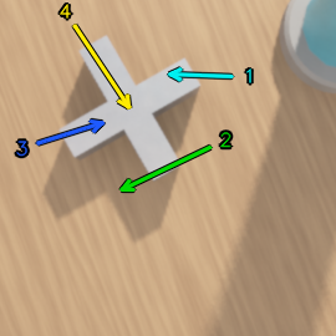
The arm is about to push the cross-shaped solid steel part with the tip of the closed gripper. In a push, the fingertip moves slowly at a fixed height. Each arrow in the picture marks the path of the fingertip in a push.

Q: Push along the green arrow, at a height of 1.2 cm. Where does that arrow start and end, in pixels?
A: From [209, 147] to [122, 189]

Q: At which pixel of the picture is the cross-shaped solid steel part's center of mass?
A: [130, 110]

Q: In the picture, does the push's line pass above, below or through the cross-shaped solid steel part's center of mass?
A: Below it

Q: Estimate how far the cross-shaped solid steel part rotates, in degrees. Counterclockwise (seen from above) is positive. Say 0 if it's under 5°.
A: -38
